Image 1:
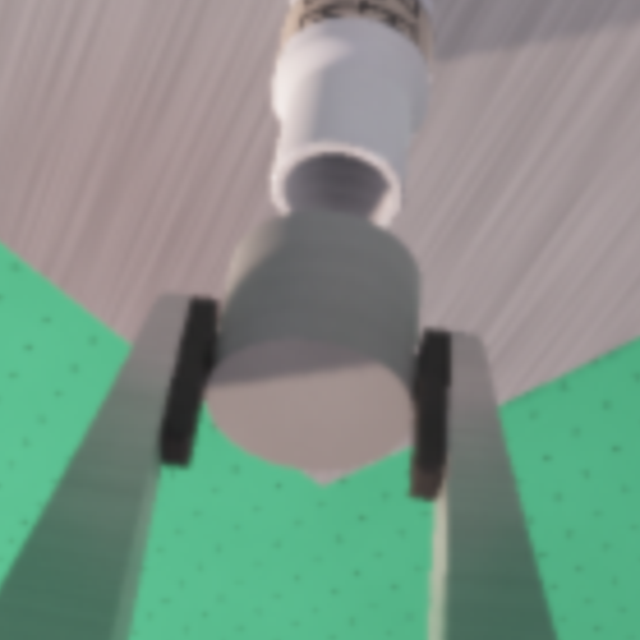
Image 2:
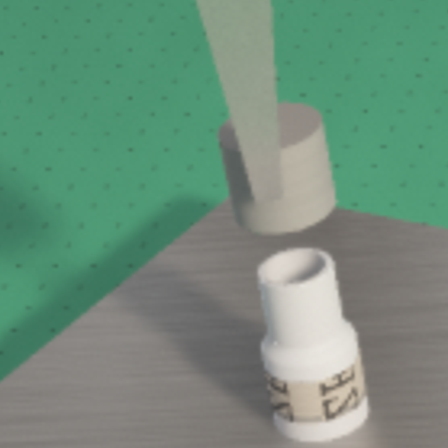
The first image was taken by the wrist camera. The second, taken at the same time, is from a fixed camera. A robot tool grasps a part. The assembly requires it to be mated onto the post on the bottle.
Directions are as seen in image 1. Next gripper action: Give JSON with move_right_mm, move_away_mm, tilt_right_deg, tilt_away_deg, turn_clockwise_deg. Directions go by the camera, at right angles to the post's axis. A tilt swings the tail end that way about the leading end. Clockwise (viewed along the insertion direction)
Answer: {"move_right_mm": 0.0, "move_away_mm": -0.2, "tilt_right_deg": 0, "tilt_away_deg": 0, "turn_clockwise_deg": 0}
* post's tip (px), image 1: [337, 193]
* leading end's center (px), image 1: [326, 278]
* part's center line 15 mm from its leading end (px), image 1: [309, 398]
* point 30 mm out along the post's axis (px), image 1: [306, 425]
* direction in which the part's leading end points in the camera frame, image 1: [0.04, -0.58, 0.81]
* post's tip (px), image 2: [294, 266]
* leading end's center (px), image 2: [285, 208]
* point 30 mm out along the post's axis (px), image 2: [267, 116]
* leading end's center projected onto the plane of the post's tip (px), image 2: [295, 266]
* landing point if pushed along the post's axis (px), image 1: [337, 195]
